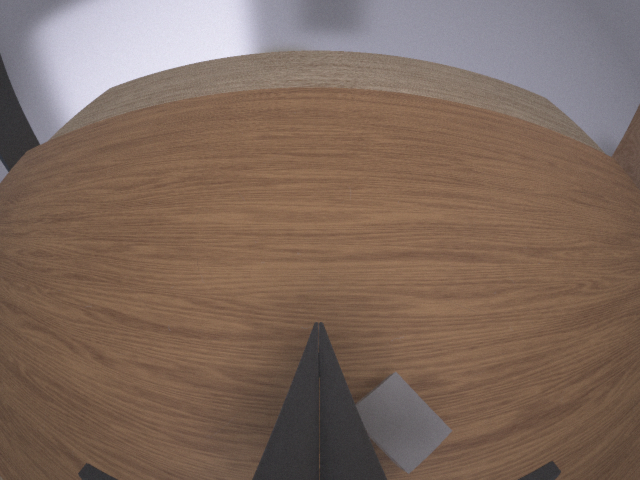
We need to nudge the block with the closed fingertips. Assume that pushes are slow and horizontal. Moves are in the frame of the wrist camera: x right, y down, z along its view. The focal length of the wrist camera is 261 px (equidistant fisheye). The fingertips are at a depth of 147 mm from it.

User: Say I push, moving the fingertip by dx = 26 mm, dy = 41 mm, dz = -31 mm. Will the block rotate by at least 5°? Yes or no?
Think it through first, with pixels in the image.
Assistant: The push goes from (318, 332) to (367, 417).
In the image, it goes mostly down.
The center of mass is at (398, 423).
The push's line passes left of the center of mass.
Pushing down, left of the center of mass, turns it counterclockwise.
Answer: Yes
